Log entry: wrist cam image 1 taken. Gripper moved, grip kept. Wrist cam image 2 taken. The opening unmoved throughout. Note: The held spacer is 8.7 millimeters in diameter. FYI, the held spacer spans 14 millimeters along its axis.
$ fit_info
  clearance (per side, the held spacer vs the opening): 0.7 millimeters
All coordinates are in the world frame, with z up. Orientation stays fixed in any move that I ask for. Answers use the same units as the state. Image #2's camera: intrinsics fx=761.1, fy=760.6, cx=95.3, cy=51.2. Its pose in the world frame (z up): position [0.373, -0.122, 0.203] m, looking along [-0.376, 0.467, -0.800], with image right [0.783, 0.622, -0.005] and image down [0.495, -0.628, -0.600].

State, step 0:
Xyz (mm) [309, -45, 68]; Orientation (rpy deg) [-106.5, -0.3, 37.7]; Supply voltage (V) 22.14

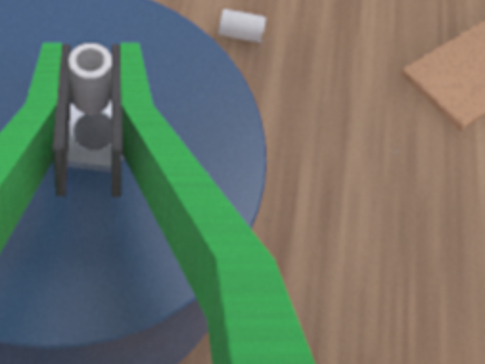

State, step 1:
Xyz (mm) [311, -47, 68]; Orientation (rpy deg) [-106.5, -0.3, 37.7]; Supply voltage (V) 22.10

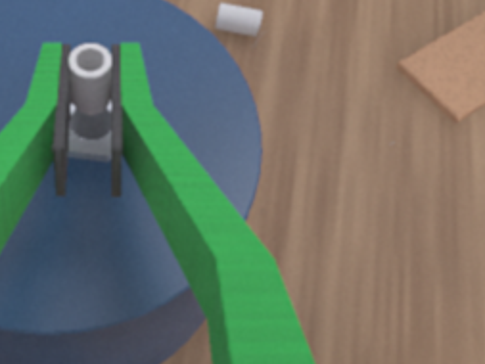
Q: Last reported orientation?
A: [-106.5, -0.3, 37.7]
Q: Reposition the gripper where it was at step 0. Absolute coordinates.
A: [309, -45, 68]
